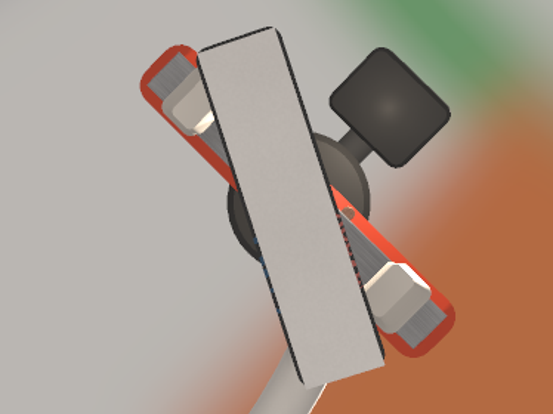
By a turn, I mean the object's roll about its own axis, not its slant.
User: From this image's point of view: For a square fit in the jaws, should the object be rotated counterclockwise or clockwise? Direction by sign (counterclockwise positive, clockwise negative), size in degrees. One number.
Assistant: 27

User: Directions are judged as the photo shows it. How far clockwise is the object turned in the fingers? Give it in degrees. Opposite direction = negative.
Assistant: 27

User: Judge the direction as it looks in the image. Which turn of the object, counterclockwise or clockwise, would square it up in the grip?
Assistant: Counterclockwise
